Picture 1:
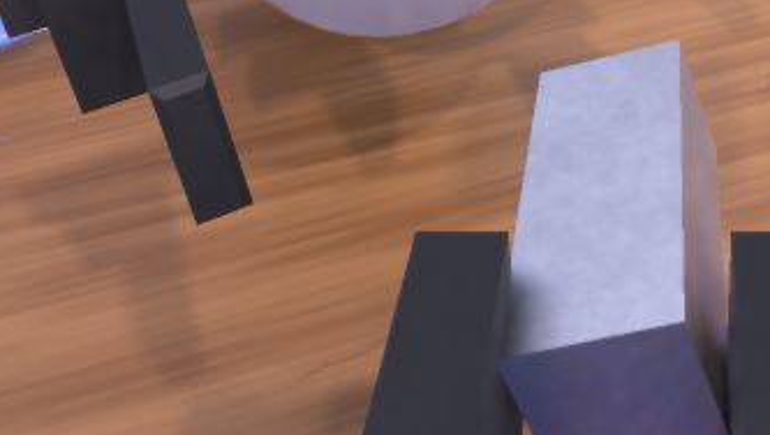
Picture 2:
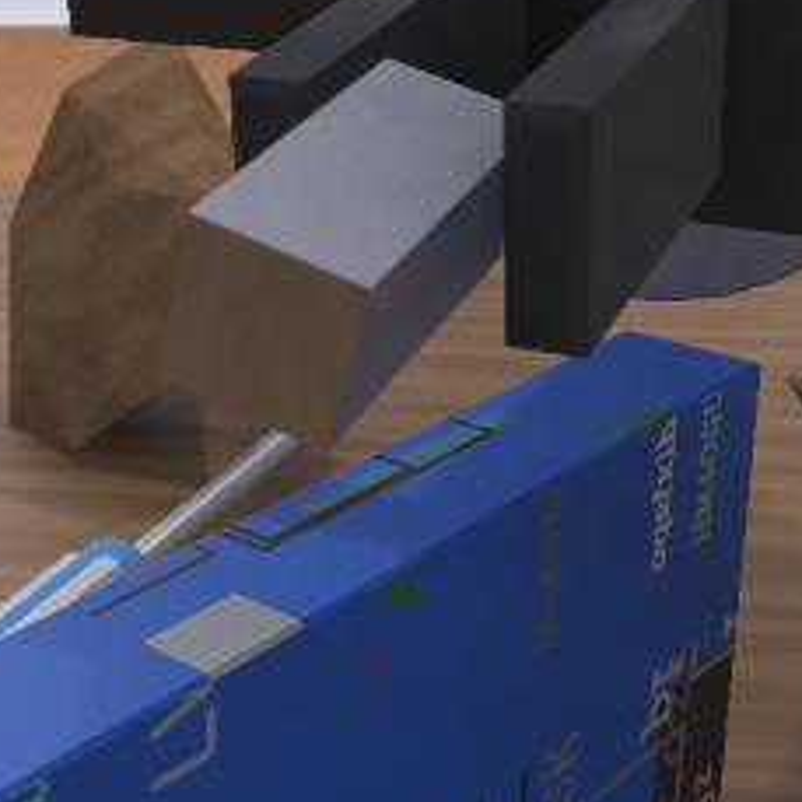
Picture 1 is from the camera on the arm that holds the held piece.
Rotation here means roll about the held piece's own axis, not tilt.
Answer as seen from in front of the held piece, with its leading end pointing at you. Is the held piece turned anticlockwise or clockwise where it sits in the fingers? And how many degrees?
Clockwise, 16.0°
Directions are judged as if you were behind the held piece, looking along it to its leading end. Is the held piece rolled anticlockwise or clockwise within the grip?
Anticlockwise
